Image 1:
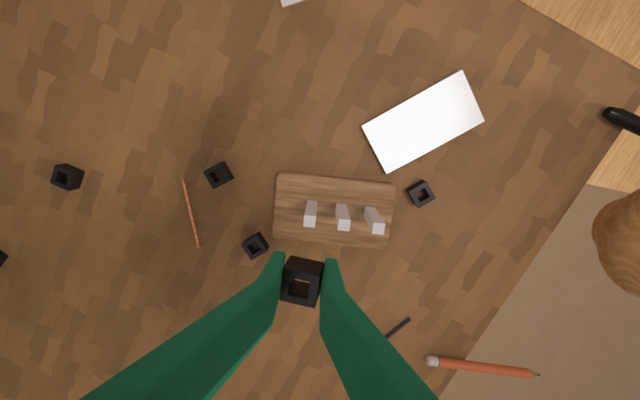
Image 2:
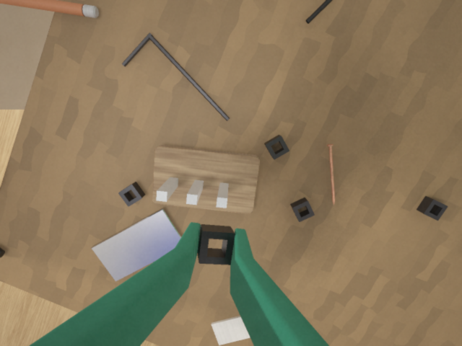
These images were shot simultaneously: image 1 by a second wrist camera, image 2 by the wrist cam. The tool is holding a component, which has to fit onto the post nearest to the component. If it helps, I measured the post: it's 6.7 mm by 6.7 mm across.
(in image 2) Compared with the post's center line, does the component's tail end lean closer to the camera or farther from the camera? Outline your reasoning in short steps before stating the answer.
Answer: Leading end at (214, 240)
10 mm back along its center line: (217, 248)
If it were straight, that would be at (212, 250)
The difference has a component of 3.0 px closer to the camera
At about 2.24 px/mm, that's 3.0 / 2.24 = 1.3 mm
Its tail end leans asin(1.3 / 10) = 7° that way, so its leading end points farther from the camera
So: closer

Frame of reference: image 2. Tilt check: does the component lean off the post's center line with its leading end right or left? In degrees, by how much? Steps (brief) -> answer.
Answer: Leading end at (214, 240)
10 mm back along its center line: (217, 248)
If it were straight, that would be at (212, 250)
The difference has a component of 4.2 px right
At about 2.46 px/mm, that's 4.2 / 2.46 = 1.7 mm
Its tail end leans asin(1.7 / 10) = 10° that way, so its leading end points left
So: 10° left

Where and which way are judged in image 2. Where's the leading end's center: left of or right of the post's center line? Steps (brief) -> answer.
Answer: Leading end at (214, 240), post at (221, 202)
Gap along the axis ≈ 60.6 mm
Pushed straight on, it lands at (220, 198)
Its miss has a component of 1.9 px left
Scale that way ≈ 1.54 px/mm
Offset = 1.9 / 1.54 = 1.2 mm
So: left

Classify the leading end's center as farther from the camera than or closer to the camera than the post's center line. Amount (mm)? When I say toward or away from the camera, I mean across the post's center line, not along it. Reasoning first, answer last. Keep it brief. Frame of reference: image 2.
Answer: Image 2: leading end at (214, 240), post at (221, 202)
Image 1: leading end at (305, 273), post at (309, 221)
Let g be the gap along the axis, d the offset away from image 2's camera, and s the offset to the right in image 2
s ≈ -1.3 mm
In image 2 it looks 16.7 mm out along the axis: 0.32 g + 0.95 d + 0.01 s = 16.7
In image 1 it looks 20.1 mm out along the axis: 0.29 g - 0.96 d + 0.01 s = 20.1
Solving: g = 60.3 mm, d = -2.7 mm
So: 2.7 mm closer

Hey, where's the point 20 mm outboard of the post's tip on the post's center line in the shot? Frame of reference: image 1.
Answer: (307, 232)

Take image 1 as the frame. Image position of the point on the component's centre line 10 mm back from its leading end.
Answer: (298, 288)

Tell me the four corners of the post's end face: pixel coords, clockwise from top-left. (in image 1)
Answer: (304, 215), (316, 216), (314, 227), (303, 226)

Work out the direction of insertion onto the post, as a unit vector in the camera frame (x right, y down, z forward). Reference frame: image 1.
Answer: [0.01, -0.22, 0.98]

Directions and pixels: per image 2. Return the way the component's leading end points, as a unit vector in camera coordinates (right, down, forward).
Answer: [-0.18, -0.12, 0.98]

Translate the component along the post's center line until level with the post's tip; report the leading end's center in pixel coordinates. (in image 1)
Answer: (311, 226)

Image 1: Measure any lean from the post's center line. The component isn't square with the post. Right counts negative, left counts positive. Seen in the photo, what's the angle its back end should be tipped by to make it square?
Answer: -10°

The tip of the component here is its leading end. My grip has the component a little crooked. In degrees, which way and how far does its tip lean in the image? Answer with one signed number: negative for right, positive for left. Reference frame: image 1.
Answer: -10°
